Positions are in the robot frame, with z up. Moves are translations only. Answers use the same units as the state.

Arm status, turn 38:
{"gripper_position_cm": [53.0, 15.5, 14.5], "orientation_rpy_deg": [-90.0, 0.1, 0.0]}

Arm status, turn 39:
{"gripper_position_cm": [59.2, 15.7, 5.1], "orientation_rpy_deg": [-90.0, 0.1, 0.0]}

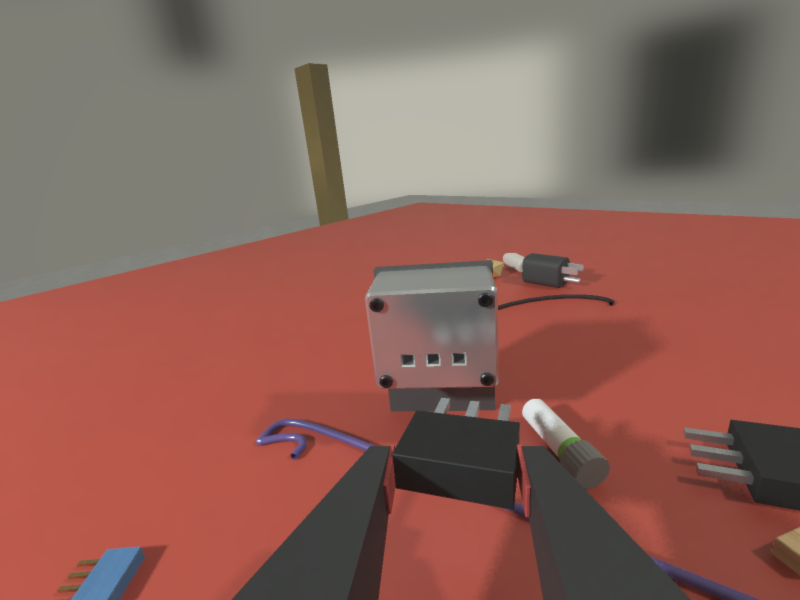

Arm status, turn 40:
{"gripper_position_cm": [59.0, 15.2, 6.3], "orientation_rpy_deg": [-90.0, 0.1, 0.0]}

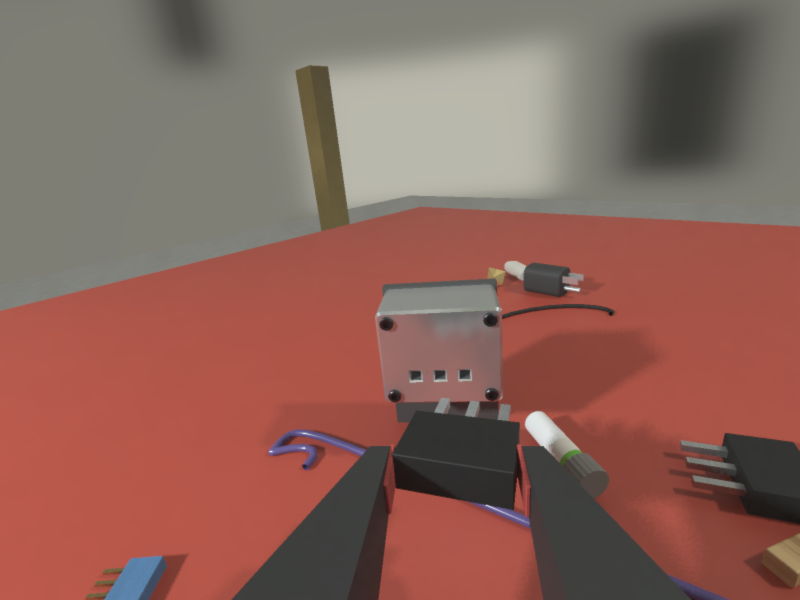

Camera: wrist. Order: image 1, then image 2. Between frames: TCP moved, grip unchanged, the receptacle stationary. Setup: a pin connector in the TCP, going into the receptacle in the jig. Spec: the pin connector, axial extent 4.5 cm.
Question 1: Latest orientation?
[-90.0, 0.1, 0.0]

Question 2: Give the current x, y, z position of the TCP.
[59.0, 15.2, 6.3]

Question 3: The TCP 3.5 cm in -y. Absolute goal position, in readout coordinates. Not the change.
[59.0, 11.7, 6.3]
